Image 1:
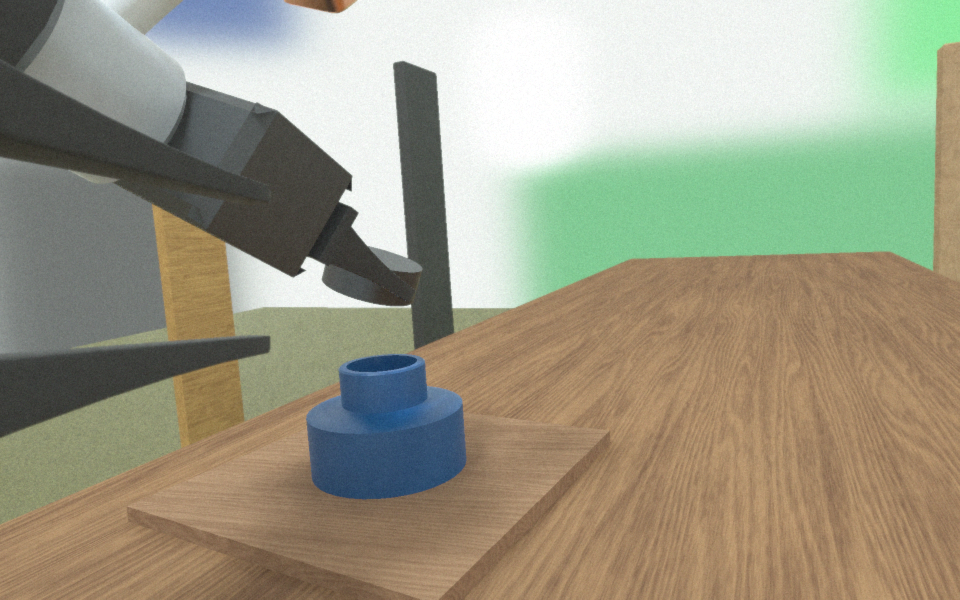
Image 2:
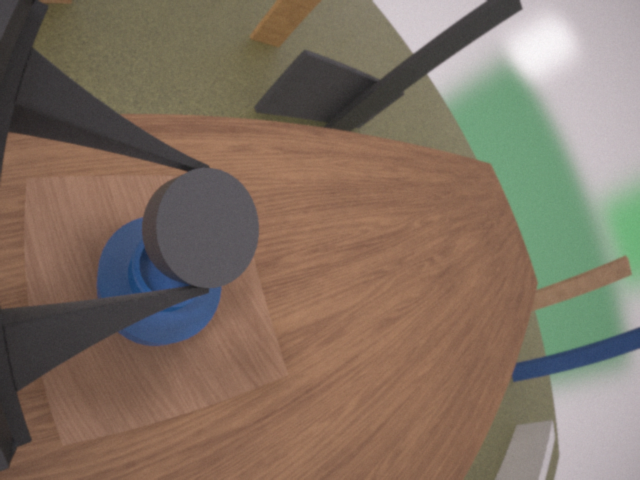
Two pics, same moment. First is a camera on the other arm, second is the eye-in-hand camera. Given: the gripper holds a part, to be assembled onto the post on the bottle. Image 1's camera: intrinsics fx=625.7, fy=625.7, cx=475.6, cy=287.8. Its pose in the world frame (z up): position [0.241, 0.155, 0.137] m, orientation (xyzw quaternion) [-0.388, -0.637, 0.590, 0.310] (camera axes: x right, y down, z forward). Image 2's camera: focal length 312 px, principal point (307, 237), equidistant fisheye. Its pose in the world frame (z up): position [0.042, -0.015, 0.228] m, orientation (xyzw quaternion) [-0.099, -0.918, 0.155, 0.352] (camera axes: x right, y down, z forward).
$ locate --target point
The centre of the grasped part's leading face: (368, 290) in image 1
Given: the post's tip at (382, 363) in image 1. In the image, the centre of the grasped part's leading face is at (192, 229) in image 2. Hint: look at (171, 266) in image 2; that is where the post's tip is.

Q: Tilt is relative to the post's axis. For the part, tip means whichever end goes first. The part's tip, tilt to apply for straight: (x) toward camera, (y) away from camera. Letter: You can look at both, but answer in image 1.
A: x
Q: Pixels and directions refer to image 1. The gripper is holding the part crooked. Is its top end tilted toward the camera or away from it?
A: toward
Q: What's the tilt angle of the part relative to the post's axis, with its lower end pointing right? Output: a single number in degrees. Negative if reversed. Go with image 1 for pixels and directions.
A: -19
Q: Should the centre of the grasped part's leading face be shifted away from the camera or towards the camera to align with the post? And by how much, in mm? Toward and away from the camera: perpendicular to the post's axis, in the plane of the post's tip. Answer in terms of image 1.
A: towards, 4.5 mm
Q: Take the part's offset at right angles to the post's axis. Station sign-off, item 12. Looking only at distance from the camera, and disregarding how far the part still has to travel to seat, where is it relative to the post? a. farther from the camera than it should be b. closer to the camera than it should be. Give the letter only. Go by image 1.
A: a
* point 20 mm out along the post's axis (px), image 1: (379, 325)
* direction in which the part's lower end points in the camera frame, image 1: [-0.28, 0.94, 0.20]
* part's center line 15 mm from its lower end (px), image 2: (208, 227)
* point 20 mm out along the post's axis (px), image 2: (181, 254)
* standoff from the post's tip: 38.8 mm
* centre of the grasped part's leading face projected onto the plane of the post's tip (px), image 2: (170, 255)
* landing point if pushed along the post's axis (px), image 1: (374, 362)
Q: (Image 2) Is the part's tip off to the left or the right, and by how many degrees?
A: The left, 12°
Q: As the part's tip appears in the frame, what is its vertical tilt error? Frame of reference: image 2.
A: Tip tilted up
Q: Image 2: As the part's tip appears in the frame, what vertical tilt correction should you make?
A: Tip tilted down
